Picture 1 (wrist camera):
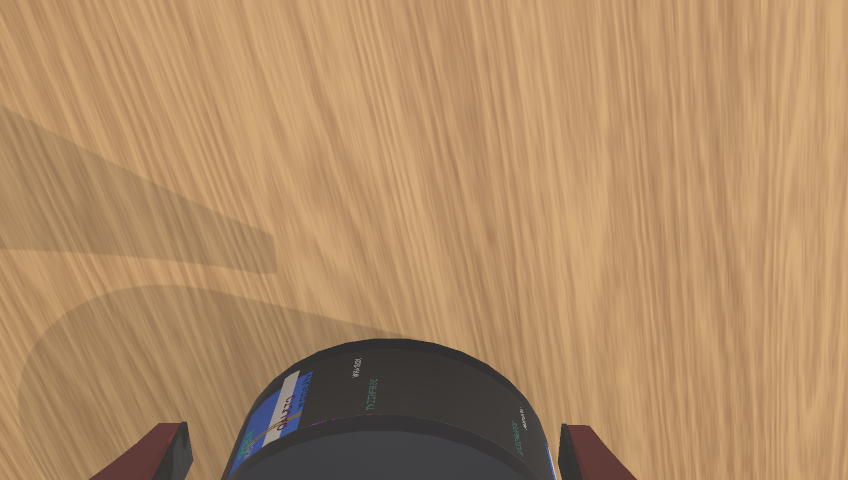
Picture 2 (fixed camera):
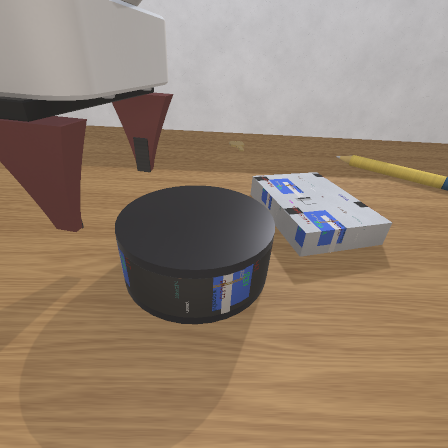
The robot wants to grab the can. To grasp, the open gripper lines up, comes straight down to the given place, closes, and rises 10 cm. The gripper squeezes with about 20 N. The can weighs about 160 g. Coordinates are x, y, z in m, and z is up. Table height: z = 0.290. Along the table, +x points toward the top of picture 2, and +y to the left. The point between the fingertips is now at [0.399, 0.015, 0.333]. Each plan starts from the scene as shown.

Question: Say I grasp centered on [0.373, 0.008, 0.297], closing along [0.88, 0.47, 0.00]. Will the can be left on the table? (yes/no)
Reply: yes

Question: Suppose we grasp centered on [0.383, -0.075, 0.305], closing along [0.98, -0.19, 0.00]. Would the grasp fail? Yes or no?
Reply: Yes

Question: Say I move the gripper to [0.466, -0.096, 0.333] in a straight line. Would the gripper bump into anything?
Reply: No.

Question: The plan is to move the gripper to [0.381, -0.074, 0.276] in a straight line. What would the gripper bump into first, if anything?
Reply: The can

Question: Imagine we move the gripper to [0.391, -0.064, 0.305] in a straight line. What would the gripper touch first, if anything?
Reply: The can
